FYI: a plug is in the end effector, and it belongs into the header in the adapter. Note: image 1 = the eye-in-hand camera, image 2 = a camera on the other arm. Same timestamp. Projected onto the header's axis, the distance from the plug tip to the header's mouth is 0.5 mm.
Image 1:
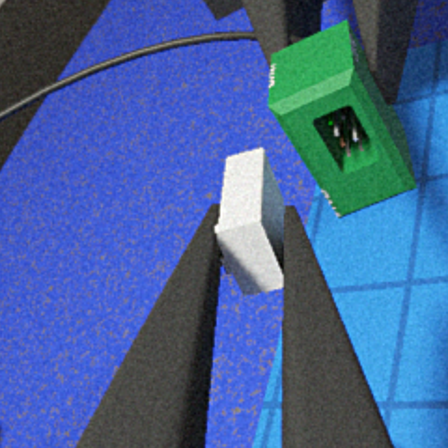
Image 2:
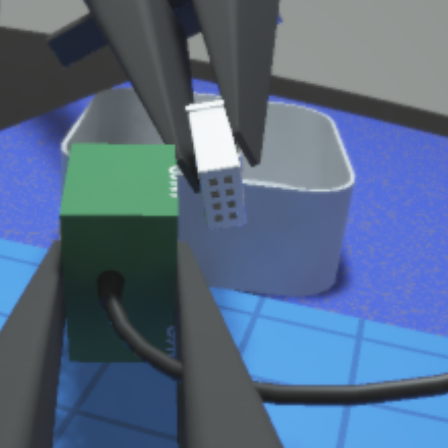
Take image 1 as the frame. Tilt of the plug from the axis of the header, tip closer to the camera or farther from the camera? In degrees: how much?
2.5° farther
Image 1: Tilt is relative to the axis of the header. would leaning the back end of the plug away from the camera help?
yes
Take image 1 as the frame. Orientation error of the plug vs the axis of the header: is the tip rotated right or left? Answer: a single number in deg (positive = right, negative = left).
-1.1
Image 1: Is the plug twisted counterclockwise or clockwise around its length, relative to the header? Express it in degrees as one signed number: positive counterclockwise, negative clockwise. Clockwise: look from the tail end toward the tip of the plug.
-10.8
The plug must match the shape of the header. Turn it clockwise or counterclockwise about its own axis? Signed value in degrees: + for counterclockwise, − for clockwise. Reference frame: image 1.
10.8
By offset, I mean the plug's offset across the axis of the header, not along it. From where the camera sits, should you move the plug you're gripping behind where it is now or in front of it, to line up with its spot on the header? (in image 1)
In front
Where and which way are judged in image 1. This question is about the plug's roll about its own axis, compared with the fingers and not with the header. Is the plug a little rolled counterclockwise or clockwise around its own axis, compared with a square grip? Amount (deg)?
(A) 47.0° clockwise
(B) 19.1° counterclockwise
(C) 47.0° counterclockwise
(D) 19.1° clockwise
B
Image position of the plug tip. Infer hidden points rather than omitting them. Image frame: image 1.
[256, 180]
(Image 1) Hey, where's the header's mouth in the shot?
[346, 140]
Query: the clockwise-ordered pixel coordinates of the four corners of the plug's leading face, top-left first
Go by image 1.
[225, 157], [263, 146], [285, 202], [249, 211]
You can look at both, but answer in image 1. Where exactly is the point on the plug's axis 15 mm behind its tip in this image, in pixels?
[253, 221]
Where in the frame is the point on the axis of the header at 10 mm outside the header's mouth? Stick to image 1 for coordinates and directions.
[349, 168]
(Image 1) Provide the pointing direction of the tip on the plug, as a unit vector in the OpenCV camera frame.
[0.02, -0.61, 0.79]
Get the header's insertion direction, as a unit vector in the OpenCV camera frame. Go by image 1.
[0.03, -0.65, 0.76]
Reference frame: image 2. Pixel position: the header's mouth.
[116, 199]
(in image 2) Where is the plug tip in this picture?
[223, 199]
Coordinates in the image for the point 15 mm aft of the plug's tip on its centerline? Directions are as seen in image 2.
[215, 160]
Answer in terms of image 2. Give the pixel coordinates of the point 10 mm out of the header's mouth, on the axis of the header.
[118, 174]
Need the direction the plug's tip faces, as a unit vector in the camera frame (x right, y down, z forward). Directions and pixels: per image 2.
[0.04, 0.62, -0.78]
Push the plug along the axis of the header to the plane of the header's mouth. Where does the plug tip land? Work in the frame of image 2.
[223, 200]
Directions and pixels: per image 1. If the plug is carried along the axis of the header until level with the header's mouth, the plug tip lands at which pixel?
[256, 178]
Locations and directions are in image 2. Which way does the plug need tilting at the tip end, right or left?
Left
